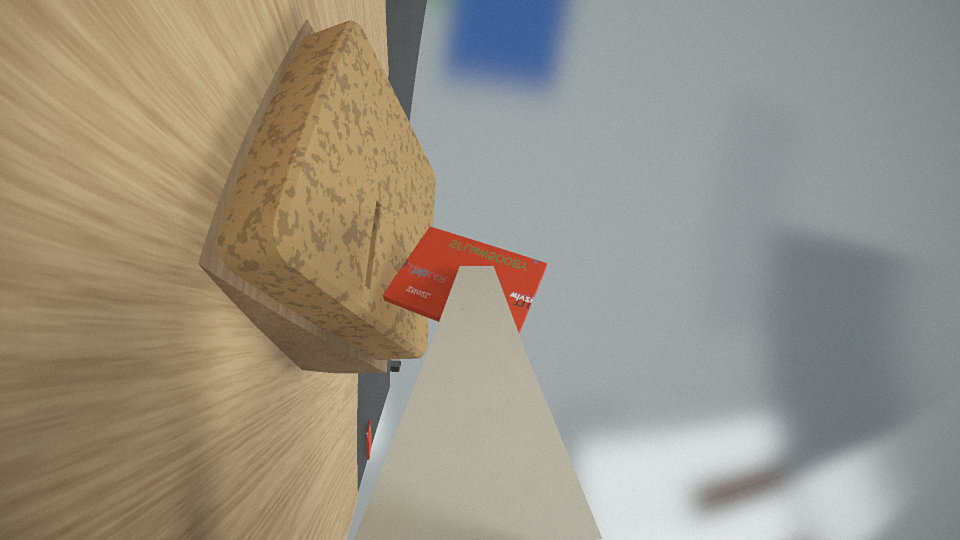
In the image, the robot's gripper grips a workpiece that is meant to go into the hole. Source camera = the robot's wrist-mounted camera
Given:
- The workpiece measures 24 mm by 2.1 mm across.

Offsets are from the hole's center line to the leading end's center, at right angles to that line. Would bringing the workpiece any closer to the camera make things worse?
No
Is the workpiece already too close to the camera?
No
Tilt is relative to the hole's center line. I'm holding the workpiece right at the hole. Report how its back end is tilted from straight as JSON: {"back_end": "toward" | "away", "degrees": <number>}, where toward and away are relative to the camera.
{"back_end": "toward", "degrees": 6}
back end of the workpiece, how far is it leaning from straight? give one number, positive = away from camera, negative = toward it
-6°
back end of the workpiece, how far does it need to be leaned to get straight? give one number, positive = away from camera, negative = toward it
+6°
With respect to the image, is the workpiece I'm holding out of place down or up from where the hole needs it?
down
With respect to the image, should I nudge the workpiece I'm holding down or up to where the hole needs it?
up
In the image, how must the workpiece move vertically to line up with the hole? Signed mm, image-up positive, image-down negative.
+5.8 mm
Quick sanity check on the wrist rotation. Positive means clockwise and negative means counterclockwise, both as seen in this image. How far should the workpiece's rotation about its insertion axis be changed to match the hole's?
-15°
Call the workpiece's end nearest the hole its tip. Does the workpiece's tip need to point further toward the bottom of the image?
Yes
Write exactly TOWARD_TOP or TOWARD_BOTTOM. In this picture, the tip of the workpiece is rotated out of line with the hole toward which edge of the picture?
TOWARD_TOP
